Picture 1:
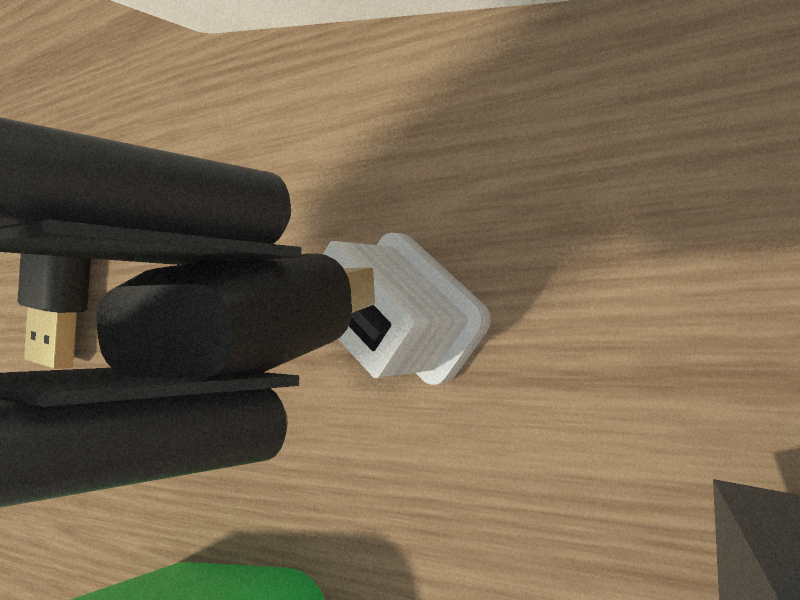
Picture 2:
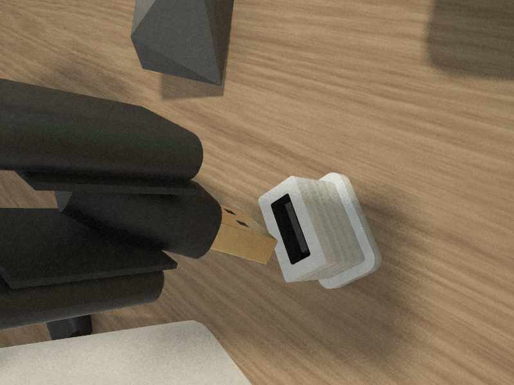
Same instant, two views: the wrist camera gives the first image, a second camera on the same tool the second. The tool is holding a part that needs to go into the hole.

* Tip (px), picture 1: (328, 287)
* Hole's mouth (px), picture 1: (353, 308)
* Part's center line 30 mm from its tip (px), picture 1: (184, 325)
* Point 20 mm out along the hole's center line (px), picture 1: (235, 309)
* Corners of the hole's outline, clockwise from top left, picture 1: (334, 264), (392, 324), (373, 353), (317, 292)
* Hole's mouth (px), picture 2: (289, 228)
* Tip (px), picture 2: (257, 238)
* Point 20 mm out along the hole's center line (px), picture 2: (206, 225)
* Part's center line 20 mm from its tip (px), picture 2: (152, 204)
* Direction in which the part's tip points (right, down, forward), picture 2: [0.79, 0.30, 0.53]
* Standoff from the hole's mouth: 6.2 mm
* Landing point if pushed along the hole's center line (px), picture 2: (280, 238)
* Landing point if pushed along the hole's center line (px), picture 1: (360, 287)

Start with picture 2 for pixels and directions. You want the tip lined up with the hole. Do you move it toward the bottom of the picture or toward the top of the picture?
Up

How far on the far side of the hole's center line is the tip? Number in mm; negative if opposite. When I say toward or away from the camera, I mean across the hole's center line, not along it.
2.2

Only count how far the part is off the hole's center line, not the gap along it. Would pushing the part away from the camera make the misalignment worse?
Yes

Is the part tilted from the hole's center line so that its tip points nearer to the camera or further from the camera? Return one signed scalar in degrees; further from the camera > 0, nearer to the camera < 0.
-13

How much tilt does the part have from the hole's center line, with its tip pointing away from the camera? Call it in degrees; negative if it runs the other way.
-13

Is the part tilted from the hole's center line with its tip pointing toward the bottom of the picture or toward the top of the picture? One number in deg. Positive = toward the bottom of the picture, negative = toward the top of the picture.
14

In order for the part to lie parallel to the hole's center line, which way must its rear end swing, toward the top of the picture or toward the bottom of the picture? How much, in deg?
Down, 14°

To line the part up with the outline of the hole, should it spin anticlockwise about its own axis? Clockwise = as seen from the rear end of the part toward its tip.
No

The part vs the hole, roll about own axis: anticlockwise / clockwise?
Anticlockwise

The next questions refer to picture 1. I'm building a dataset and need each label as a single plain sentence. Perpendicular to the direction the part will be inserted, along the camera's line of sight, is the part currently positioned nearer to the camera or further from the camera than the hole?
It is positioned nearer to the camera.

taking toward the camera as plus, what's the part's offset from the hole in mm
+1.2 mm
